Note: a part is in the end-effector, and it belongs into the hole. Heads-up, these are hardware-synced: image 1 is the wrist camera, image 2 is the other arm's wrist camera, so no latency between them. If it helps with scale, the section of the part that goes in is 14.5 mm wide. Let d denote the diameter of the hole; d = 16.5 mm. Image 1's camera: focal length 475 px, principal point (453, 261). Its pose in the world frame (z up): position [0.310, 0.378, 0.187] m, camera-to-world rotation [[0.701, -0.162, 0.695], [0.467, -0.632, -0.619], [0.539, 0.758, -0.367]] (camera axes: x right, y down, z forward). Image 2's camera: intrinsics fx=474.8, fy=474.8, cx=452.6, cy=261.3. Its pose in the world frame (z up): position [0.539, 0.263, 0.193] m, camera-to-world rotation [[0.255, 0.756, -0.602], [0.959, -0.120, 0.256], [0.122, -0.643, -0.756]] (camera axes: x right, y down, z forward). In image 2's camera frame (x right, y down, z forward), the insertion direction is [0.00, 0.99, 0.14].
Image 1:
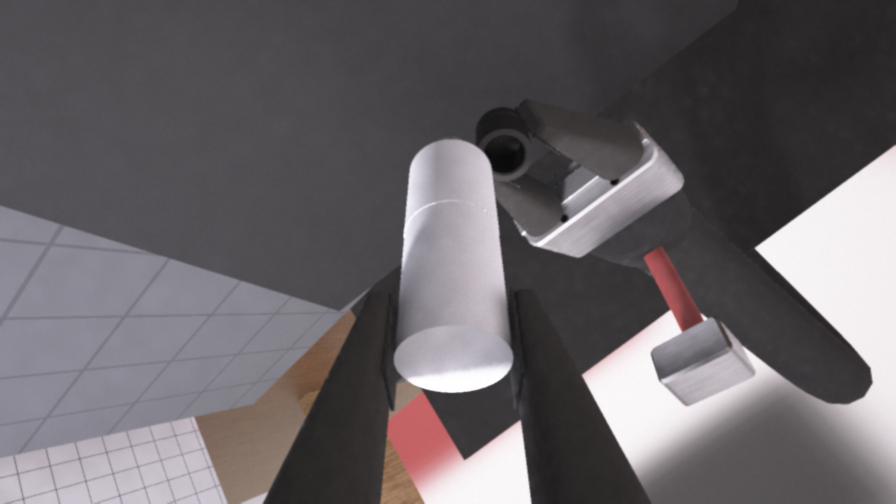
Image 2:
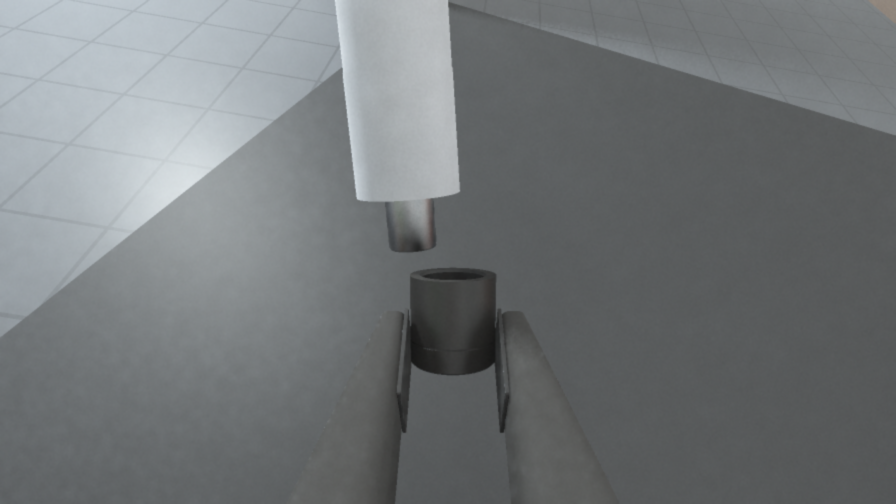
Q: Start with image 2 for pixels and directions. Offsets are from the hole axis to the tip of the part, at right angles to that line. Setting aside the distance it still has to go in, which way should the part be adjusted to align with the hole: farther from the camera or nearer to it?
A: Nearer
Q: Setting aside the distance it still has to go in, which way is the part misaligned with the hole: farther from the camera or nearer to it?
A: Farther
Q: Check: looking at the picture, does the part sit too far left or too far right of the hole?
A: Too far left
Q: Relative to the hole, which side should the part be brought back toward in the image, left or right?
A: Right
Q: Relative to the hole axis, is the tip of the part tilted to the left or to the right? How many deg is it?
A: 4° right
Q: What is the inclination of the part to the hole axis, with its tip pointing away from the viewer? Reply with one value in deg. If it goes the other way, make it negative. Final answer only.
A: +6
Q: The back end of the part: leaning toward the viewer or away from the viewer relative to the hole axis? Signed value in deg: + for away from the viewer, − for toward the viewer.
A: -6
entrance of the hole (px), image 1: (504, 156)
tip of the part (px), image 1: (450, 151)
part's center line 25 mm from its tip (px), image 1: (451, 190)
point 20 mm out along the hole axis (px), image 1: (507, 179)
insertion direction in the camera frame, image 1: [0.03, -0.62, 0.79]
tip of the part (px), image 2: (413, 247)
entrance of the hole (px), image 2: (453, 274)
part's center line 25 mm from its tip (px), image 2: (406, 163)
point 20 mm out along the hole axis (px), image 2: (453, 198)
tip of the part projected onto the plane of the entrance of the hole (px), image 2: (413, 264)
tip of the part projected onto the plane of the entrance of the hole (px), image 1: (450, 146)
